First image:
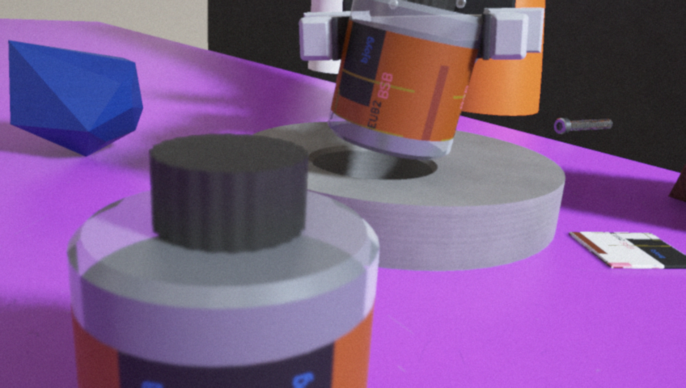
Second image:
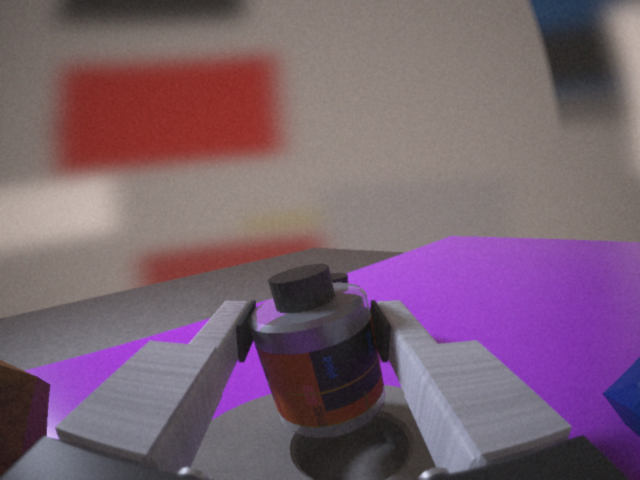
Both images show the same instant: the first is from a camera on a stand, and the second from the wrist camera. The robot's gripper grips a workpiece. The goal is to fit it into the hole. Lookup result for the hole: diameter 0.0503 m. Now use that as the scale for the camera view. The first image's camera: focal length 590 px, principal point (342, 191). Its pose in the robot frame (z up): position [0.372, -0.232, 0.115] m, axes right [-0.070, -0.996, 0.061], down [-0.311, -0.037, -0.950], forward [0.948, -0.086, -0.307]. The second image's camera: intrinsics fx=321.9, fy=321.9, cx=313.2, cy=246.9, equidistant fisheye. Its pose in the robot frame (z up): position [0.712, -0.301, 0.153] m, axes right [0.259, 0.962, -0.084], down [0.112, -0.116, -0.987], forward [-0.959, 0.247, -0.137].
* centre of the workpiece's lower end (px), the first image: (387, 140)
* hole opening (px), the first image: (372, 160)
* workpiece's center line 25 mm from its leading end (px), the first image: (403, 77)
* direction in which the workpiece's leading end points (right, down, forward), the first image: [-0.21, 0.92, 0.32]
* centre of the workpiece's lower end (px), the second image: (332, 404)
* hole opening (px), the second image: (351, 442)
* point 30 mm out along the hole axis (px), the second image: (349, 388)
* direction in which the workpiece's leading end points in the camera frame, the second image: [0.23, 0.96, 0.14]
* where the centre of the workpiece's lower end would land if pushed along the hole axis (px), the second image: (334, 425)
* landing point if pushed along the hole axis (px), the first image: (384, 171)
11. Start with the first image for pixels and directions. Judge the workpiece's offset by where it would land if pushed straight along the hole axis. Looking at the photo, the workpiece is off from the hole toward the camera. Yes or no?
Yes
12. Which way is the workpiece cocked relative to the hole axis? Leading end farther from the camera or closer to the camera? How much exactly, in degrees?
1° farther
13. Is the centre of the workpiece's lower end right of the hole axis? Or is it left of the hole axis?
right
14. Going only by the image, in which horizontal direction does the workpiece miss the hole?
Rightward
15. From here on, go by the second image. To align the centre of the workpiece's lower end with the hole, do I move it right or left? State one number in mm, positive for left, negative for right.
-7.4
